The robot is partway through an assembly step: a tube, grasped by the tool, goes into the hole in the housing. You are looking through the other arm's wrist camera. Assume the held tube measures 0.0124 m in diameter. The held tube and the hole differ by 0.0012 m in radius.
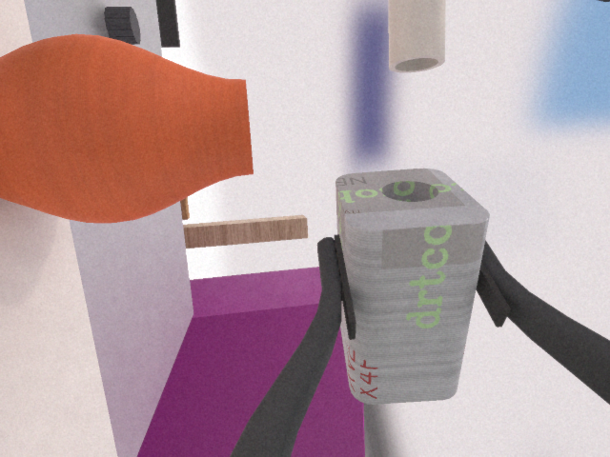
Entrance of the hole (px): (409, 190)
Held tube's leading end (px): (416, 64)
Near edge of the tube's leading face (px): (416, 56)
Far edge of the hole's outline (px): (410, 181)
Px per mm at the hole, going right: 3.9
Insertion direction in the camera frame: [0.07, 0.88, 0.46]
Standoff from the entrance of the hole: 31 mm
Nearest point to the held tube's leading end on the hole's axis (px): (418, 65)
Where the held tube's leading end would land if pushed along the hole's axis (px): (408, 188)
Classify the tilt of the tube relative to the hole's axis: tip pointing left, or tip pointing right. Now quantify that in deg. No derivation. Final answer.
Right, 3.7°
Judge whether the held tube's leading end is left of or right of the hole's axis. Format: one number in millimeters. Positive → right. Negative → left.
0
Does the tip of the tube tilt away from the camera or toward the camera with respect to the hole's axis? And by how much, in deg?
Toward, 19.1°
